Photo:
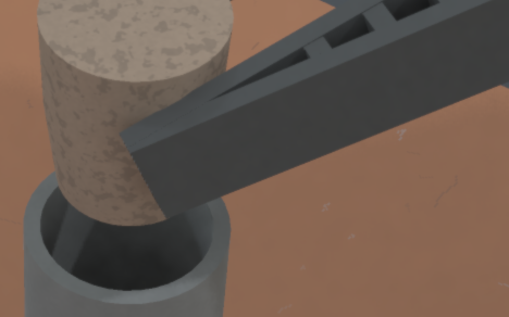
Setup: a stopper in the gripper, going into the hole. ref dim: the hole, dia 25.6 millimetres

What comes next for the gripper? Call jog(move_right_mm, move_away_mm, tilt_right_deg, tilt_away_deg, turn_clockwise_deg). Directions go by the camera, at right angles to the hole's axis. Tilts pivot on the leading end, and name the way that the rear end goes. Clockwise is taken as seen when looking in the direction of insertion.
jog(0.0, 0.0, 0, 0, 0)
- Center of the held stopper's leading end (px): (128, 172)
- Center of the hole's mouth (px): (126, 224)
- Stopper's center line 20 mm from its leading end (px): (132, 71)
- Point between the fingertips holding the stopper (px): (101, 106)
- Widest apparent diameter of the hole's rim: 174 px
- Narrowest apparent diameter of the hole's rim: 127 px
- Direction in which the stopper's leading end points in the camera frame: [0.02, 0.70, 0.71]

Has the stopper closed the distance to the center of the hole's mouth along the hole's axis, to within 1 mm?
No
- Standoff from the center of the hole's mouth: 11 mm
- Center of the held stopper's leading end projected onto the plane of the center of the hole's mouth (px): (126, 224)
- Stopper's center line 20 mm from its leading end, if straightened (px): (132, 71)
